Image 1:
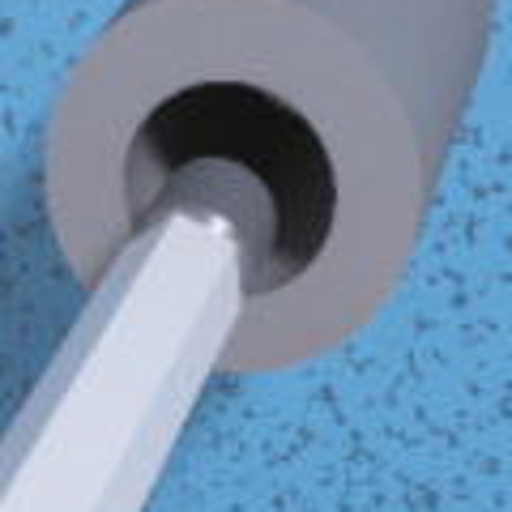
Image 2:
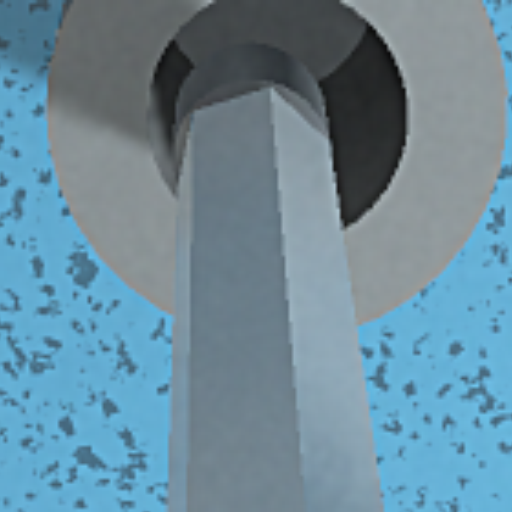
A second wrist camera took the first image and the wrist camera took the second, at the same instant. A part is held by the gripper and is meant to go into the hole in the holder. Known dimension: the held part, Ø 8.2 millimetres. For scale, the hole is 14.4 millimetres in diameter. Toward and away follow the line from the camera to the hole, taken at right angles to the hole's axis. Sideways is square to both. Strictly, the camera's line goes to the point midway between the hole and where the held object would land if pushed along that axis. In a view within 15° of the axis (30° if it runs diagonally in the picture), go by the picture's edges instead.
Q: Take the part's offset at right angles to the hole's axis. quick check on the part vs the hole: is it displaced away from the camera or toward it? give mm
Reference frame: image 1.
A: away from the camera, 1.6 mm
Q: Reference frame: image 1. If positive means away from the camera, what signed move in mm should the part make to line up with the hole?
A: -1.6 mm
